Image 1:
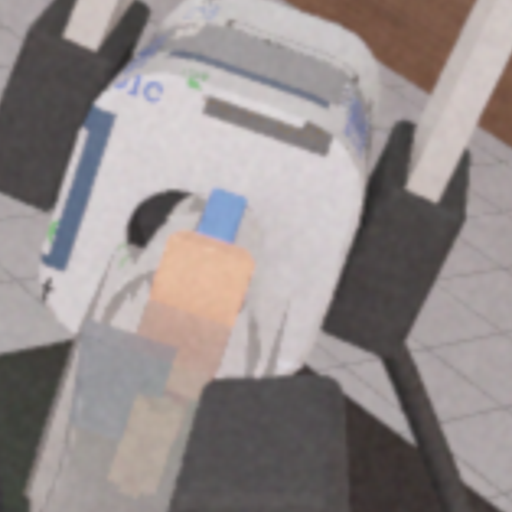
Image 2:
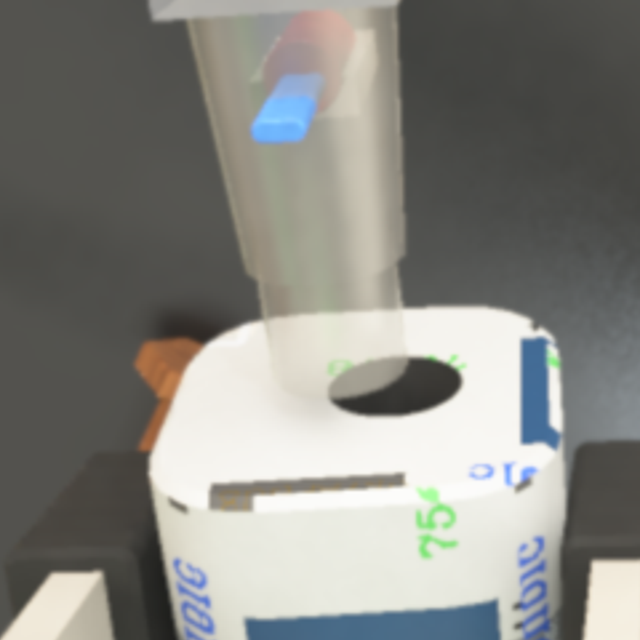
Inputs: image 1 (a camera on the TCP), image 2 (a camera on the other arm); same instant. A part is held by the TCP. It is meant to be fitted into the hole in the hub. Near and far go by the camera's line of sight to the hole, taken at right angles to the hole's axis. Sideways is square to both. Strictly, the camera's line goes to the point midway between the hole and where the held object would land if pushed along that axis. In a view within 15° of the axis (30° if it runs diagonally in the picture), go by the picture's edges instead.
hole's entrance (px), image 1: (175, 238)
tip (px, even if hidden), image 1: (213, 237)
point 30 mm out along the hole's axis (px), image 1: (120, 349)
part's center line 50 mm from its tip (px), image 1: (128, 501)
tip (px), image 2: (341, 372)
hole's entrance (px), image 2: (395, 385)
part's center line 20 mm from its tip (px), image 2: (299, 62)
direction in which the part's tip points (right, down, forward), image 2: [0.04, 0.93, 0.38]
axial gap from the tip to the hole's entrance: 2.1 mm
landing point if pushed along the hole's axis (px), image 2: (344, 401)
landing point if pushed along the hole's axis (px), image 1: (216, 230)
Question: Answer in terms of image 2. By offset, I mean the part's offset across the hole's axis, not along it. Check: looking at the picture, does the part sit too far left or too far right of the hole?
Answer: Too far left
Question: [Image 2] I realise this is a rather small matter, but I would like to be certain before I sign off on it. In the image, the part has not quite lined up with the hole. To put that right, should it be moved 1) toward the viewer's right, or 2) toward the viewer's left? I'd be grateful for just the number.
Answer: 1
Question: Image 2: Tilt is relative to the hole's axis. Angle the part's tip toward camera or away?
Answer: away
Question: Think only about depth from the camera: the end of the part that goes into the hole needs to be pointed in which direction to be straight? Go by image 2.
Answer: Away from the camera
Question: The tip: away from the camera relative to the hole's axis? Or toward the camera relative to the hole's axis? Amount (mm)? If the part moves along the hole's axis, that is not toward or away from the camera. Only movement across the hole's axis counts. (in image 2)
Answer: toward, 1.4 mm
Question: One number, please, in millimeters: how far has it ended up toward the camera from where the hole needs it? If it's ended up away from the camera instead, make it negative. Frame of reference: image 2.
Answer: +1.4 mm
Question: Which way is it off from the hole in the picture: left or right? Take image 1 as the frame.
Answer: Right
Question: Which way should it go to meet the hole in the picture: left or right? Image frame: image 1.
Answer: Left
